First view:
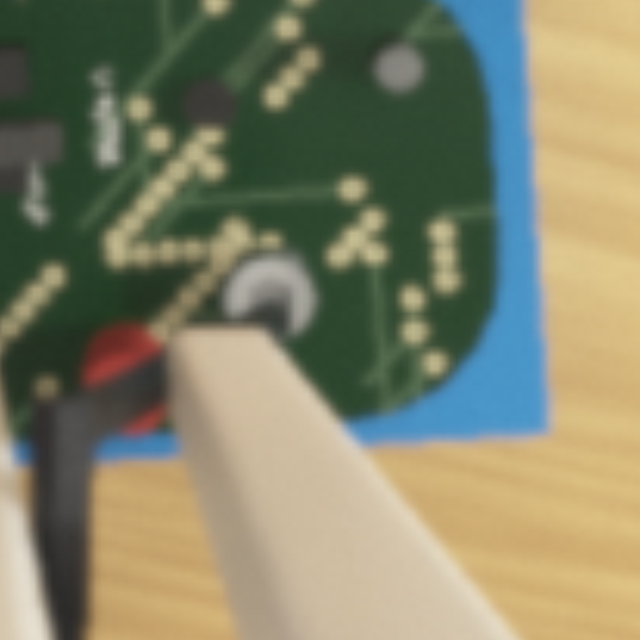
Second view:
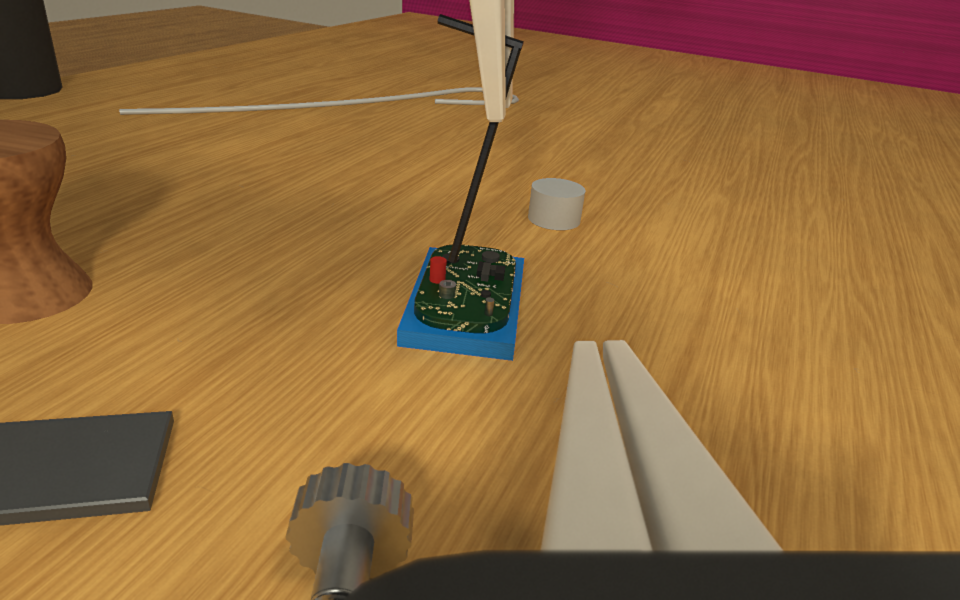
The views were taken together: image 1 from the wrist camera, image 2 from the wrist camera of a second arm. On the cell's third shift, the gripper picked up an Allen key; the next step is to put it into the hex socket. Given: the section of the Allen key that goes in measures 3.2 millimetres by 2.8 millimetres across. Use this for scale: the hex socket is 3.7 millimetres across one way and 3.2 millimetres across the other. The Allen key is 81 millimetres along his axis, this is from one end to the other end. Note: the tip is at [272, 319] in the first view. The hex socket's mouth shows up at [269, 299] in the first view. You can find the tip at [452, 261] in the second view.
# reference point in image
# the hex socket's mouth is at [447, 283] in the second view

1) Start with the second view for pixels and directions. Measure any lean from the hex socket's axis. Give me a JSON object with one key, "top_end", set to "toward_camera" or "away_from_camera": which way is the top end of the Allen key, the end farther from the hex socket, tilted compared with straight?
{"top_end": "away_from_camera"}

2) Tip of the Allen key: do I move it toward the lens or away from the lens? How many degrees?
Away from the lens, 7.4°

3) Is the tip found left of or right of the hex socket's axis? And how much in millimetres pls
1.0 mm right

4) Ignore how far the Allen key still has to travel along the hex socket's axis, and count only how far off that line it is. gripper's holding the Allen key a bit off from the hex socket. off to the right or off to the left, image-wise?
to the right

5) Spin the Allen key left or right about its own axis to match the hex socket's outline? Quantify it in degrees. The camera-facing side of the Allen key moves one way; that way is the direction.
Can't tell exactly from this view: probably between 21.0 degrees left and 13.0 degrees right. A closer look or another angle would help.

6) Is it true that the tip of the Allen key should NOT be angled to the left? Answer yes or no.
yes

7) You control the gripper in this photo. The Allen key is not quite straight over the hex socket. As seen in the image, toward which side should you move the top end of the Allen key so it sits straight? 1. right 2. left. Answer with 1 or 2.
2
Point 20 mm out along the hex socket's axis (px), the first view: [283, 371]
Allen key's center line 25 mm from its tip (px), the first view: [224, 344]
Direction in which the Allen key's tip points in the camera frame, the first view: [0.35, -0.01, 0.94]
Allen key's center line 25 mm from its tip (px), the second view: [470, 198]
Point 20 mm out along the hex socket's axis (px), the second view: [450, 236]
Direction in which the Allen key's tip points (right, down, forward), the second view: [-0.29, 0.88, 0.37]
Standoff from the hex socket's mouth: 9.8 mm
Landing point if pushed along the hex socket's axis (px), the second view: [450, 283]
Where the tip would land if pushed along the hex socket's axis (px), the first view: [265, 286]

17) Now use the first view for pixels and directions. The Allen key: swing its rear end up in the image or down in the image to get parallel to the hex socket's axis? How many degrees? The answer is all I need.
10.4 degrees down
